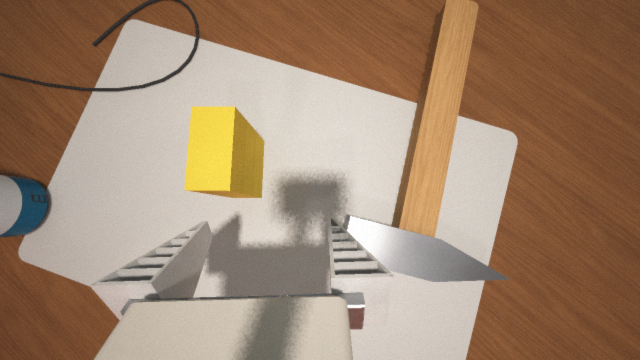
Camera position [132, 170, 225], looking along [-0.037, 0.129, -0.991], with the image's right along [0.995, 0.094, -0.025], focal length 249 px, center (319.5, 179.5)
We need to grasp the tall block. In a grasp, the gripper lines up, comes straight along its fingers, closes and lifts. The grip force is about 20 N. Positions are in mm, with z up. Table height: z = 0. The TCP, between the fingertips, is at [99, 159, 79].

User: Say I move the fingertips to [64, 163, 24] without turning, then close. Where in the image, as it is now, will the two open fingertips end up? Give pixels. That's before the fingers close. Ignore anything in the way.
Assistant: [200, 215] and [284, 212]

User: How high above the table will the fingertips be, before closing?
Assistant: 24 mm

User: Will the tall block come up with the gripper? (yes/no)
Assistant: no

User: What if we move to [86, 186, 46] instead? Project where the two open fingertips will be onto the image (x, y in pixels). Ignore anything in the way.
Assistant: [218, 186] and [312, 182]

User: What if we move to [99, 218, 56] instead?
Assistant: [237, 141] and [335, 137]

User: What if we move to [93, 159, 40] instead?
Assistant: [226, 224] and [319, 221]

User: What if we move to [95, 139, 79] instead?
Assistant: [197, 262] and [317, 258]

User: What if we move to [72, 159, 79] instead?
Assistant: [165, 224] and [281, 220]

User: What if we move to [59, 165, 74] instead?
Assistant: [151, 211] and [263, 207]

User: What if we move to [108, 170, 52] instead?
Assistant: [242, 211] and [341, 207]

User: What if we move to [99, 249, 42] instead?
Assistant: [249, 108] and [338, 104]
